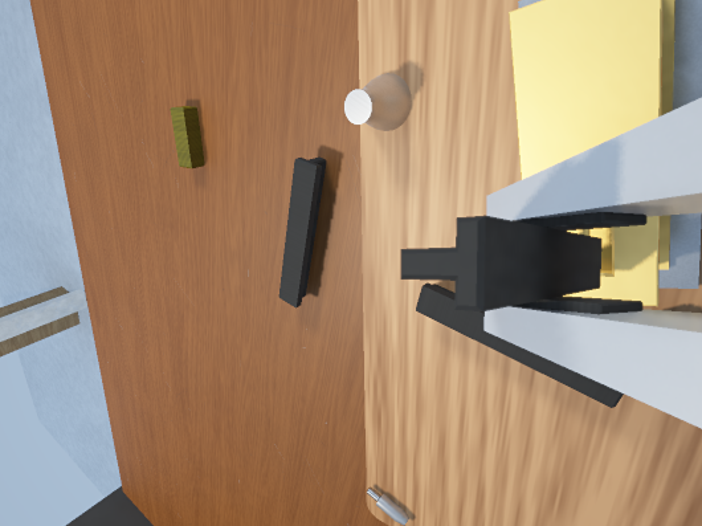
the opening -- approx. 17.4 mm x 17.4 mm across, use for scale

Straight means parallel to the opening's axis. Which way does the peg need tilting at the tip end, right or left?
Left
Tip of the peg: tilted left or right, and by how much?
Right by 5°
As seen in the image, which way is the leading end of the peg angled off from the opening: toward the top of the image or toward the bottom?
bottom
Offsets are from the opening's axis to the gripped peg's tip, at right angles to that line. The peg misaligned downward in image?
Yes
